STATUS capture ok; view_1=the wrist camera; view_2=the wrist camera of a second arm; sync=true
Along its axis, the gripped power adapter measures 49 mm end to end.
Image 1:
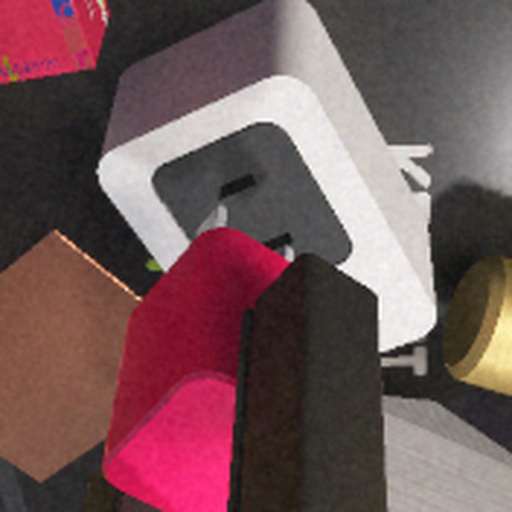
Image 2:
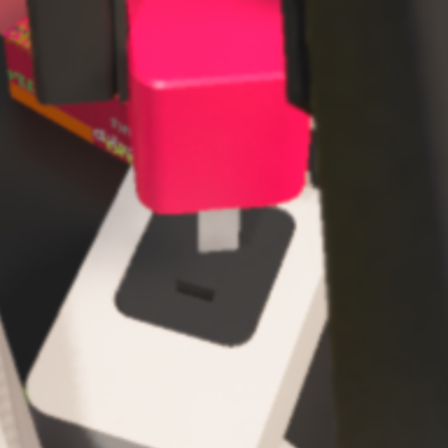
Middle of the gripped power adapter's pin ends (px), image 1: [245, 239]
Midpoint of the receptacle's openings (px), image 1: [254, 216]
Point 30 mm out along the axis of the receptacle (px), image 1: [245, 336]
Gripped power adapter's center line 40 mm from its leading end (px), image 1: [230, 420]
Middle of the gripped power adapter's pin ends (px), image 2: [213, 216]
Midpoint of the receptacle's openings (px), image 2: [206, 261]
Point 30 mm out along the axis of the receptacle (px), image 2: [208, 147]
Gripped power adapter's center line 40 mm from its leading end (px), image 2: [215, 52]
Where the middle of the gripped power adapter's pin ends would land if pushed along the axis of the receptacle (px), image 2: [212, 250]
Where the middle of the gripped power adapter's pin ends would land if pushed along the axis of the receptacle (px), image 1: [248, 204]

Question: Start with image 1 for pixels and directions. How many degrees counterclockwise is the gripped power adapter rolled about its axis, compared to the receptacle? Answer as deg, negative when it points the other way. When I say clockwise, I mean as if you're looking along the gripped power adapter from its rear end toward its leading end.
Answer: 26

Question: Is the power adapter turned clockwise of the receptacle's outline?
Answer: No.

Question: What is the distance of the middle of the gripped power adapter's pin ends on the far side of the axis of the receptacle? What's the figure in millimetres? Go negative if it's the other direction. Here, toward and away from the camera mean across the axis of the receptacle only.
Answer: -2.2

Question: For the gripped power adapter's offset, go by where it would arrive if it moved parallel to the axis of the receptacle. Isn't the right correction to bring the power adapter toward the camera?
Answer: No

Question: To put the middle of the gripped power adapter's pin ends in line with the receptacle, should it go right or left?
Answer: Right

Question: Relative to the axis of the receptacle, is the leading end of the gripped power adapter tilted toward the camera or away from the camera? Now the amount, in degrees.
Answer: 0 degrees

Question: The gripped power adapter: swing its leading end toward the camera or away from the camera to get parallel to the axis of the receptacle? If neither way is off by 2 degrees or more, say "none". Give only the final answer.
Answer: none
